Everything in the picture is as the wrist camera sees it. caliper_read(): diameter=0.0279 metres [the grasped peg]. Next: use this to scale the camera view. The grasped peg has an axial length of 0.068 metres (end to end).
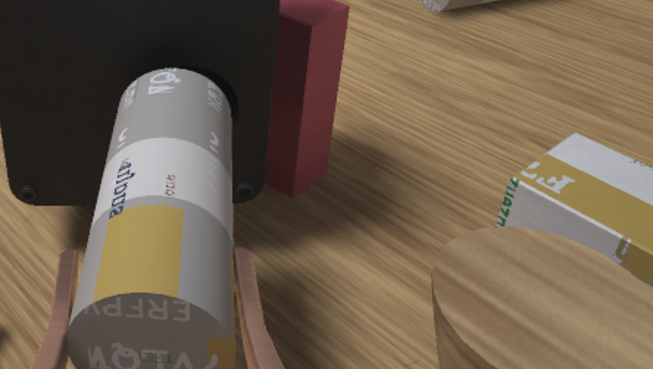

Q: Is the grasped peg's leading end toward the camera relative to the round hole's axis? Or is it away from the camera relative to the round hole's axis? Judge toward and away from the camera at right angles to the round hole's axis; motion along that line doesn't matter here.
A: toward
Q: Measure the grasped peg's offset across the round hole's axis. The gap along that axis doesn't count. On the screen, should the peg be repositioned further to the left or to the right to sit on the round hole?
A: It should be repositioned further to the right.
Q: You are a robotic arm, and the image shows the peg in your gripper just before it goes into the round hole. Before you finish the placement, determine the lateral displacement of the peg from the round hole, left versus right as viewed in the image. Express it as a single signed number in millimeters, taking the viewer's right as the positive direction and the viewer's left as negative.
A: -2.8 mm
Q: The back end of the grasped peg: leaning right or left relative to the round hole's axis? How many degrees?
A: left, 5°
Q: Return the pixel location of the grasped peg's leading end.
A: (174, 116)
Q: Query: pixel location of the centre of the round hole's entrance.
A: (185, 112)
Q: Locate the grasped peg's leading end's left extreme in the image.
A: (118, 117)
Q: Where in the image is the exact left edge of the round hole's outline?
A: (131, 115)
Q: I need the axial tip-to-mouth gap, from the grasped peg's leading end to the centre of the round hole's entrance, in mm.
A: 9.9 mm
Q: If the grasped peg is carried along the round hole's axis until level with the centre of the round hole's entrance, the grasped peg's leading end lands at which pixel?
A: (172, 95)
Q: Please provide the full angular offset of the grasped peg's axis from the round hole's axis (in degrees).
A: 5°
